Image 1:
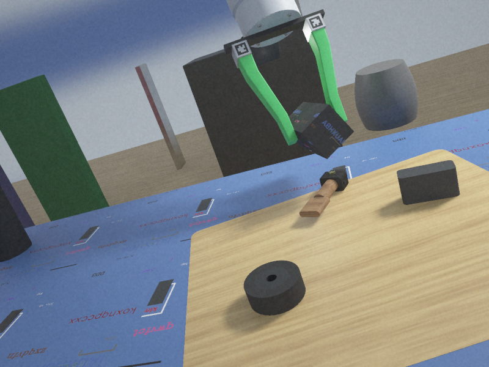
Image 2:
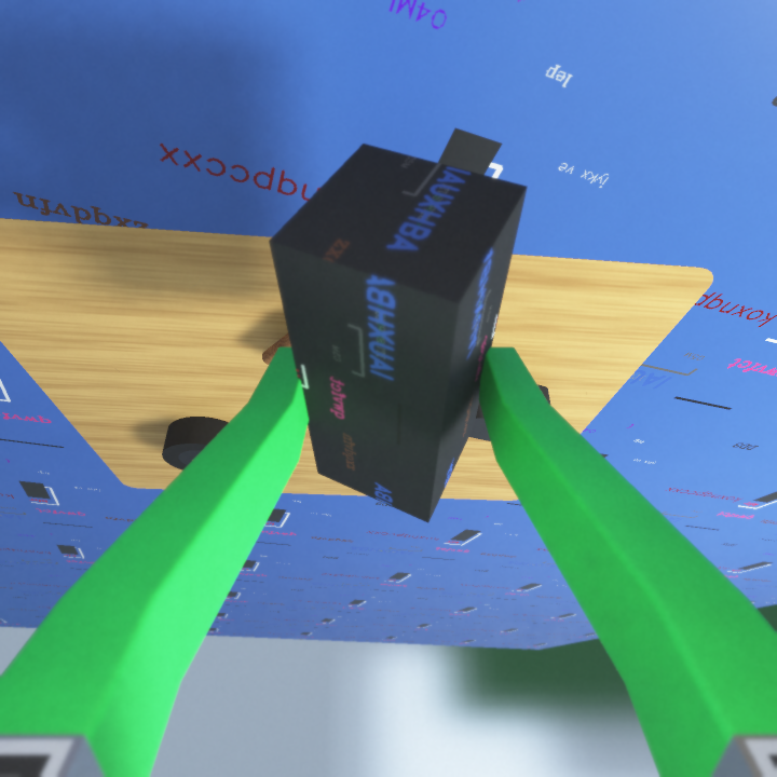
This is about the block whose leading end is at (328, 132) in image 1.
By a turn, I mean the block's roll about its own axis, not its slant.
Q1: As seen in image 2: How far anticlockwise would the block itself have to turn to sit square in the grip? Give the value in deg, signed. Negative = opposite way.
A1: 26
